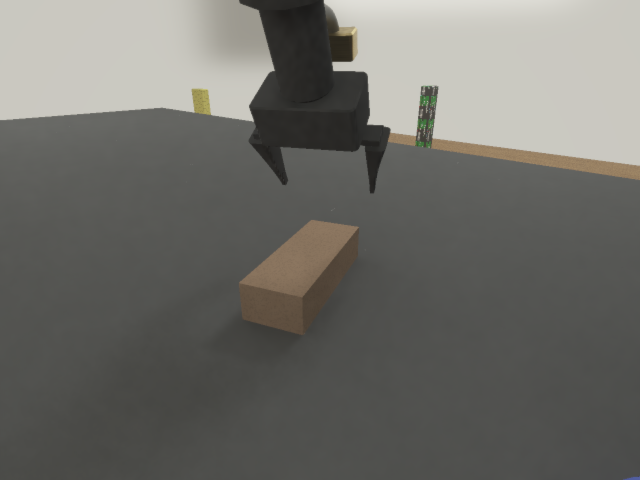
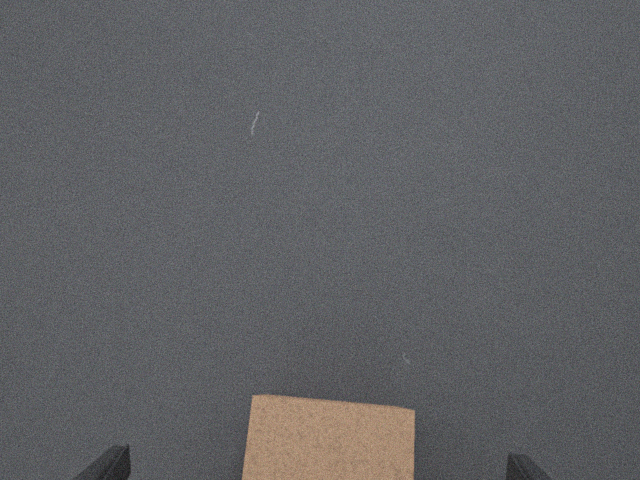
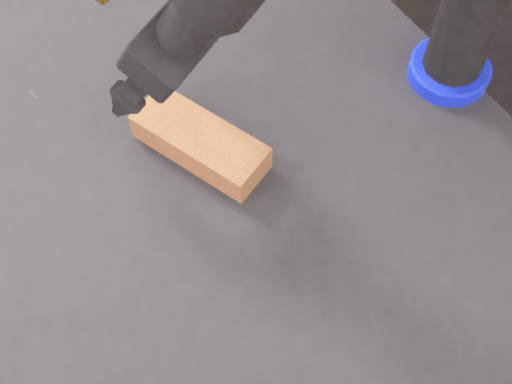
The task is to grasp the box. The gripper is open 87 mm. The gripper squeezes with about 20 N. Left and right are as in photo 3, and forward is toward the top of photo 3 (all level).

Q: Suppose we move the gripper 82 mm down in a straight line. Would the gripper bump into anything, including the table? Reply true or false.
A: true
